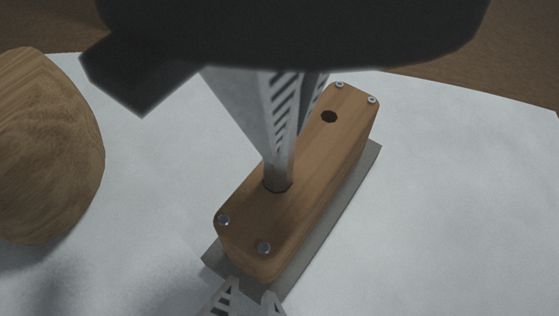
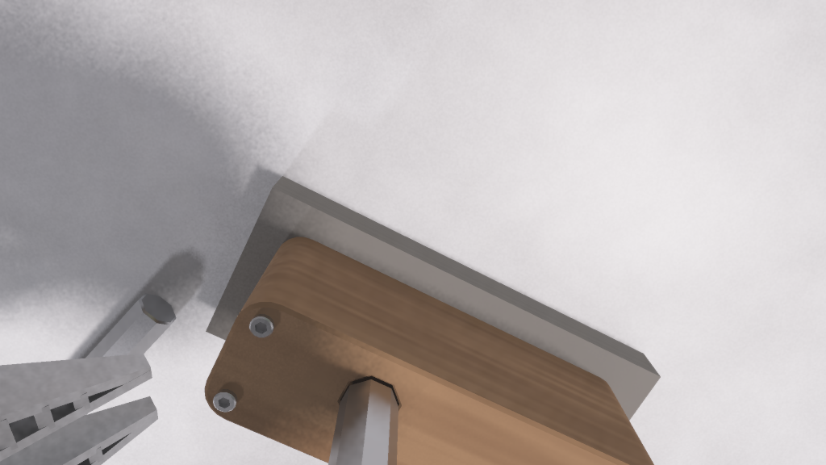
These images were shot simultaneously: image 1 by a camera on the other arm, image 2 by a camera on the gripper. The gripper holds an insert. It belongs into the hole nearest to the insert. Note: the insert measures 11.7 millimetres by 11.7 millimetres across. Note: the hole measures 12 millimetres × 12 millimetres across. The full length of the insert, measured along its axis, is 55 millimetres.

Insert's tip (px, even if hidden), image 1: [277, 180]
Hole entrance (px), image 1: [277, 180]
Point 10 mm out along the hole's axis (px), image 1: [277, 167]
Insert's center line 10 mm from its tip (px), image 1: [277, 167]
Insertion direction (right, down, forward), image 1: [-0.01, 0.57, 0.82]
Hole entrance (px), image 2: [369, 403]
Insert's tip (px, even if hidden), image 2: [369, 403]
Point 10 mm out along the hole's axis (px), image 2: [366, 431]
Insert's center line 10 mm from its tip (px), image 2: [366, 431]
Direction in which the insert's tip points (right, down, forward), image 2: [0.00, -0.30, 0.95]
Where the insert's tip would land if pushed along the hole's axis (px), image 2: [369, 403]
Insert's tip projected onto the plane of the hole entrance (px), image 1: [277, 180]
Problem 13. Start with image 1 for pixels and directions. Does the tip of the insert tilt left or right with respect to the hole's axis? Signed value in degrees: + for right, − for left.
0
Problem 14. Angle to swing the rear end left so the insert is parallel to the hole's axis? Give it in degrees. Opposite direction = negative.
0
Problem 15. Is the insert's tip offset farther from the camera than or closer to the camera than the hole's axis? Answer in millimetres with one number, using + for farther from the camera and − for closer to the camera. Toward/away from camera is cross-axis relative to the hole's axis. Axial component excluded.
-0.1
